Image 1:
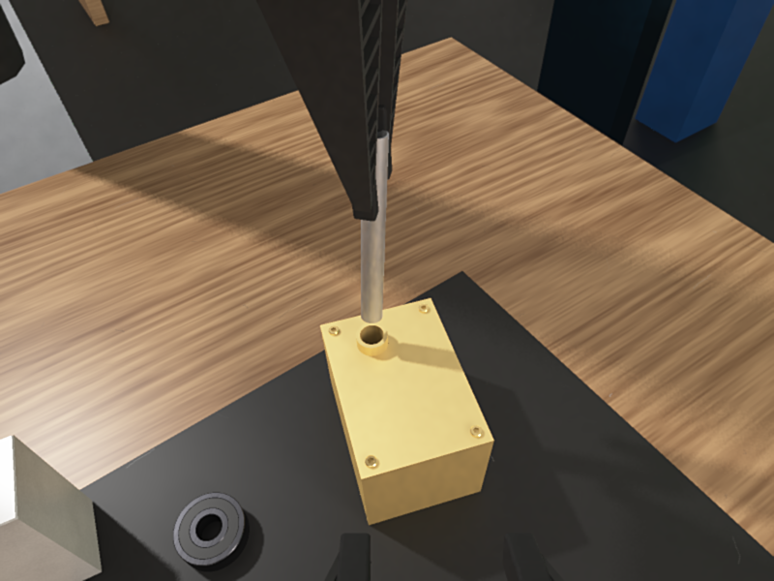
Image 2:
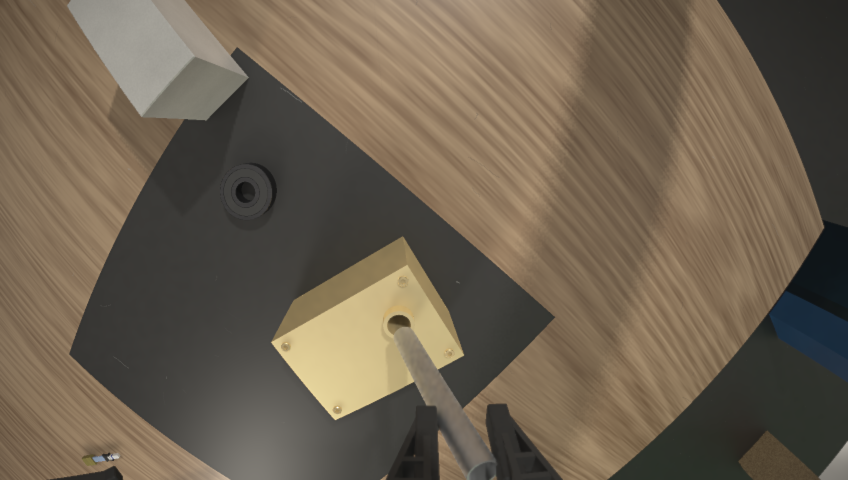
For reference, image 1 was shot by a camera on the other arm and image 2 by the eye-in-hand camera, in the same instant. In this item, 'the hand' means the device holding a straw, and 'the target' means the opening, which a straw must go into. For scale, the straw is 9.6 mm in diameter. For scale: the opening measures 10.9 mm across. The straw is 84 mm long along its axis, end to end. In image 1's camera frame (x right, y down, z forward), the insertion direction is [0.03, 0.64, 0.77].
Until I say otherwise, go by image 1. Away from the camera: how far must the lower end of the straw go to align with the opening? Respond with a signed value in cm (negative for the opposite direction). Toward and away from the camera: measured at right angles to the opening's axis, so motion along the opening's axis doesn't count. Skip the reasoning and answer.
-0.2
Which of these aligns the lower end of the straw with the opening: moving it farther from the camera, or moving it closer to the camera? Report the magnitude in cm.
Closer, 0.2 cm
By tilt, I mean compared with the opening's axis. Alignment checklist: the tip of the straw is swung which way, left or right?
left
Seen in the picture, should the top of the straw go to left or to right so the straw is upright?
left
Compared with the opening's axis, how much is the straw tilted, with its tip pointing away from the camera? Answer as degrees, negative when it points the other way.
-11
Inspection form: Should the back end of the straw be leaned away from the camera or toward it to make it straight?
The back end should be leaned 11° toward the camera.
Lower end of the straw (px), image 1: [371, 316]
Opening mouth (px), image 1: [371, 334]
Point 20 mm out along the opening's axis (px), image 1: [369, 307]
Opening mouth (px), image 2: [398, 325]
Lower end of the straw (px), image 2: [404, 336]
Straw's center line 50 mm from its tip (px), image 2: [442, 404]
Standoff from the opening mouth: 1.1 cm
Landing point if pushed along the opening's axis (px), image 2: [403, 325]
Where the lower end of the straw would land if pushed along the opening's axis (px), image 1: [372, 331]
